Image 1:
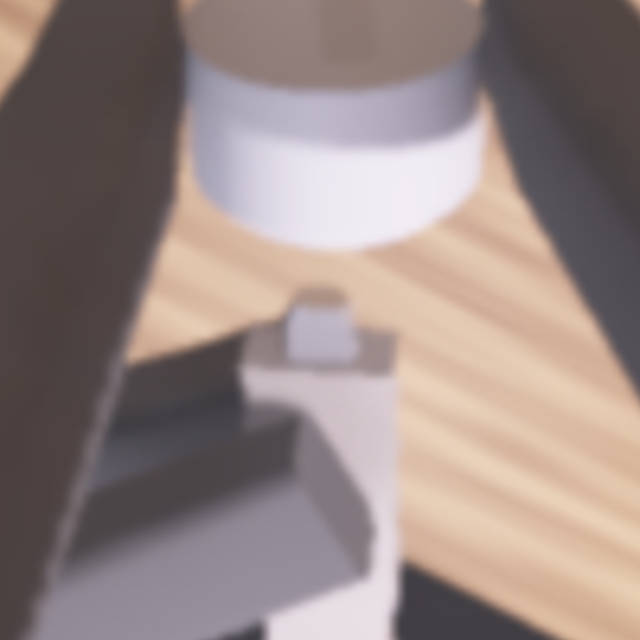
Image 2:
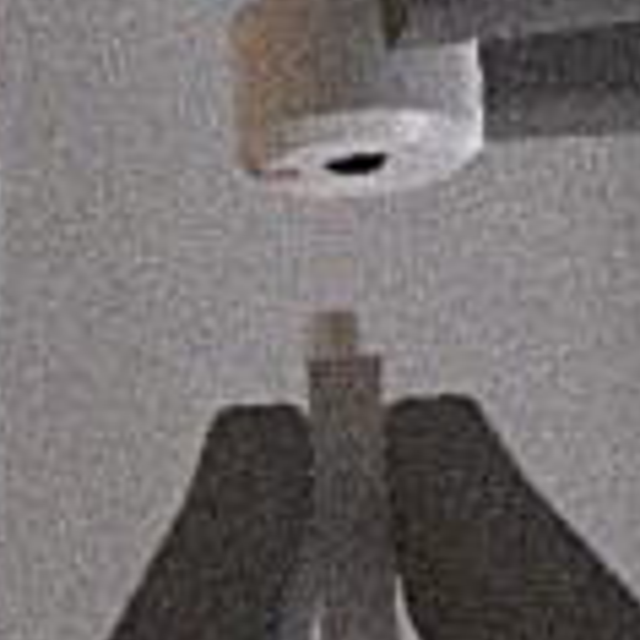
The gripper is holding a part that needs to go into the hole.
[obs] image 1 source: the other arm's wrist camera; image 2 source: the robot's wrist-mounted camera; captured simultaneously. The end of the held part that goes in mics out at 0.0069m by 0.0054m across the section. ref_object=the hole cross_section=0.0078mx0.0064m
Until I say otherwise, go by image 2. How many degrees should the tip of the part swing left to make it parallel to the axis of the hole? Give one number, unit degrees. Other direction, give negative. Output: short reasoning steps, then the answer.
Tip at (338, 314)
30 mm back along its center line: (357, 615)
If it were straight, that would be at (356, 615)
The difference has a component of 0.8 px right
At about 10.19 px/mm, that's 0.8 / 10.19 = 0.1 mm
Its tail end leans asin(0.1 / 30) = 0° that way
Answer: 0

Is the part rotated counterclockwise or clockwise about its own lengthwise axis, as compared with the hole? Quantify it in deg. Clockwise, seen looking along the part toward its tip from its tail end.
8 degrees counterclockwise

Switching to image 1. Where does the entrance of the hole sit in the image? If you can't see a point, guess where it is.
(313, 178)

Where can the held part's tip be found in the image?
(319, 299)

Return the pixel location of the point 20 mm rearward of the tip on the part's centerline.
(324, 468)

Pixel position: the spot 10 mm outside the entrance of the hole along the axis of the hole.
(316, 271)

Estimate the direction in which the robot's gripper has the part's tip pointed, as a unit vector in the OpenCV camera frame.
[-0.05, -0.91, -0.41]

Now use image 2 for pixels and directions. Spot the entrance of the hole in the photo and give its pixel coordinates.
(361, 164)

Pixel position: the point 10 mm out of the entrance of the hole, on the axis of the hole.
(367, 260)

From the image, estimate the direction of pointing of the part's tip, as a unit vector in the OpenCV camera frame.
[-0.05, -0.99, 0.15]

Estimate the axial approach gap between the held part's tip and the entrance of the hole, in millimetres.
15.4

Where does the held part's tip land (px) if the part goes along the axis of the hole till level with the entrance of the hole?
(330, 165)

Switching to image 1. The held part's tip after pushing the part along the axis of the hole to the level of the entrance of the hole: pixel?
(315, 159)

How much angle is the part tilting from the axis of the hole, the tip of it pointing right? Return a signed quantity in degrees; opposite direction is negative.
0

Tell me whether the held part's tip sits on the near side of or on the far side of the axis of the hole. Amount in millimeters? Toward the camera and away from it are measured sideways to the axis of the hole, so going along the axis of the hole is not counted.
3.2 mm to the far side
